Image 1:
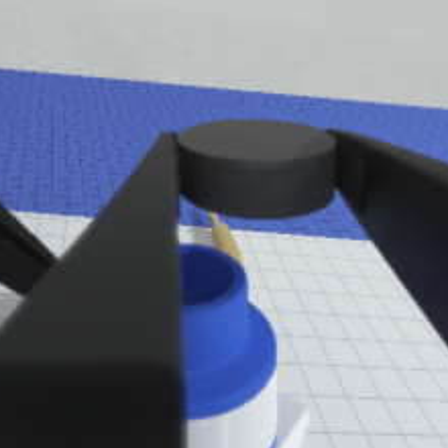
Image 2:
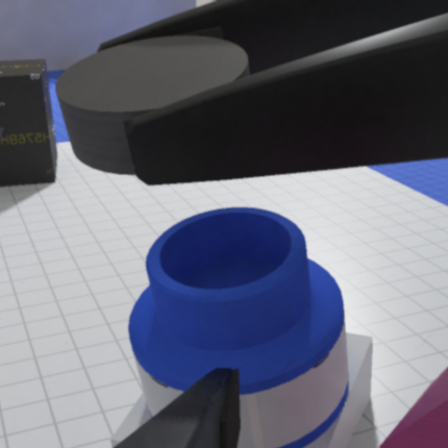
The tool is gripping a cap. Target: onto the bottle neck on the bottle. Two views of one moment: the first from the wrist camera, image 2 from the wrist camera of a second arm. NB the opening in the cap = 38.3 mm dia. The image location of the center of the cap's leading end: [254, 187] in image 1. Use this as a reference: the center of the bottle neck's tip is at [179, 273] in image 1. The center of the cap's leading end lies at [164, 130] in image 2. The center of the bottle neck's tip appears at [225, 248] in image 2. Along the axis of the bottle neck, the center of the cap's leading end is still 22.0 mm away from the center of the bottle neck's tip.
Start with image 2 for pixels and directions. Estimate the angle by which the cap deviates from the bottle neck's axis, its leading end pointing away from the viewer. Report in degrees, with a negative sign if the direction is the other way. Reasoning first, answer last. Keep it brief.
If it were straight, the cap would be seen about 65° from end-on
It's seen about 65° from end-on
Its rear end leans 65 - 65 = 0°
Final answer: 0

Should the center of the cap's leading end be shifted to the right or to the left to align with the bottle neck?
right

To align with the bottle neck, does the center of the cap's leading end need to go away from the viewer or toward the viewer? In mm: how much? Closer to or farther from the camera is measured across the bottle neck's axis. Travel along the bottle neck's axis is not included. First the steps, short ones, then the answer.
Image 2: leading end at [164, 130], bottle neck at [225, 248]
Image 1: leading end at [254, 187], bottle neck at [179, 273]
Let g be the gap along the axis, d the offset away from image 2's camera, and s the offset to the right in image 2
s ≈ -8.9 mm
In image 2 it looks 29.7 mm out along the axis: 0.83 g + 0.56 d + 0.02 s = 29.7
In image 1 it looks 21.7 mm across the axis (right is positive): 0.99 d - 0.12 s = 21.7
Solving: g = 21.9 mm, d = 20.8 mm
Final answer: toward, 20.8 mm

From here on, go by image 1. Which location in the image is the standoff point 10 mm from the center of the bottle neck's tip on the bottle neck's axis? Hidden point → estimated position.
[178, 239]

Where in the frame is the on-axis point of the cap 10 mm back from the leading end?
[254, 153]

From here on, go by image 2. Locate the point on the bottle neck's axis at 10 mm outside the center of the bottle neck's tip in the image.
[219, 211]

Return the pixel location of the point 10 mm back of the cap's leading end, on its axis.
[156, 90]

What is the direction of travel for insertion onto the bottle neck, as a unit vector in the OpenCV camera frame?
[0.10, 0.81, 0.58]

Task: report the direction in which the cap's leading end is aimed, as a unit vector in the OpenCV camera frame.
[0.10, 0.81, 0.58]

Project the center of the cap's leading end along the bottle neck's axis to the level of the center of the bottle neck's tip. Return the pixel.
[180, 209]

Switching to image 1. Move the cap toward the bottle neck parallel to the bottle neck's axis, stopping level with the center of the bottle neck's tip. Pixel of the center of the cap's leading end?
[254, 261]

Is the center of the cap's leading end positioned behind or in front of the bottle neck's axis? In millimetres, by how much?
behind, 8.0 mm

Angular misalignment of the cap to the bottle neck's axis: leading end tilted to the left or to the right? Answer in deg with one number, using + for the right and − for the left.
0
